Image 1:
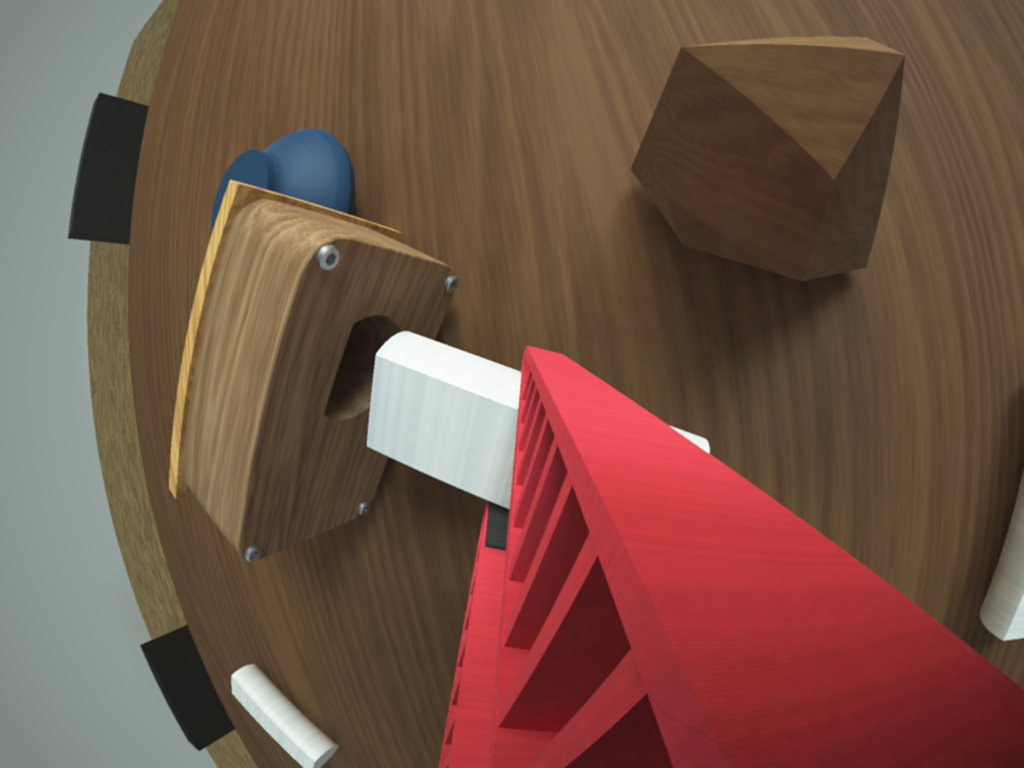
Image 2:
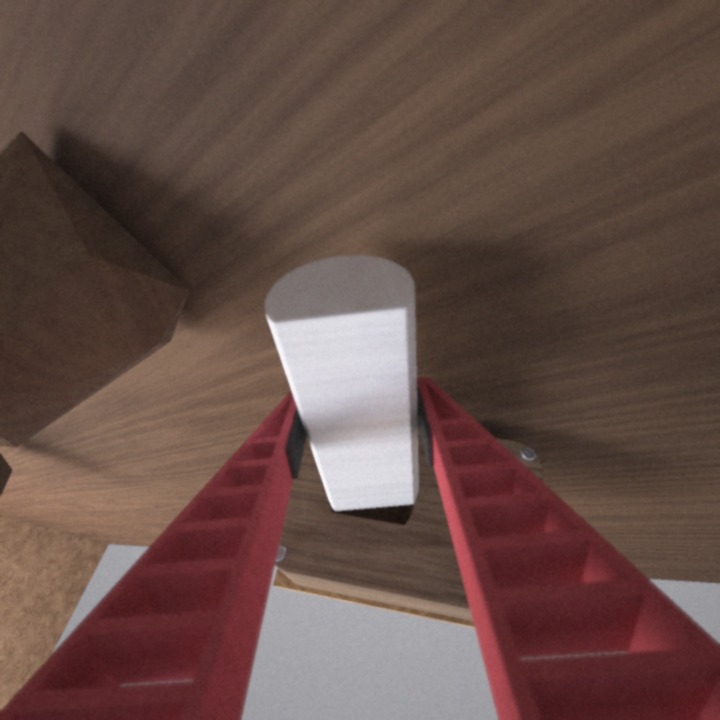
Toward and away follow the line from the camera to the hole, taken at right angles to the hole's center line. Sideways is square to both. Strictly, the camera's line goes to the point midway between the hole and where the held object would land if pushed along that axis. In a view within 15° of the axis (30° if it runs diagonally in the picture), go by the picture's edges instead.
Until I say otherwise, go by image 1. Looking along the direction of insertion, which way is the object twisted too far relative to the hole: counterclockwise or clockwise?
counterclockwise
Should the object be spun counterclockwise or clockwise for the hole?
Clockwise
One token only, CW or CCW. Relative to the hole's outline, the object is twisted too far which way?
CCW
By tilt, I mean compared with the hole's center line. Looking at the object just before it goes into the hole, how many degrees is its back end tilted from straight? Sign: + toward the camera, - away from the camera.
-6°
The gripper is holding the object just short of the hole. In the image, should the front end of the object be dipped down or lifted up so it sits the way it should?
up
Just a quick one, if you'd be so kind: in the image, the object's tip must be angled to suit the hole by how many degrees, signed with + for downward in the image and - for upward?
-11°
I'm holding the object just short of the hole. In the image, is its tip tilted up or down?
Down
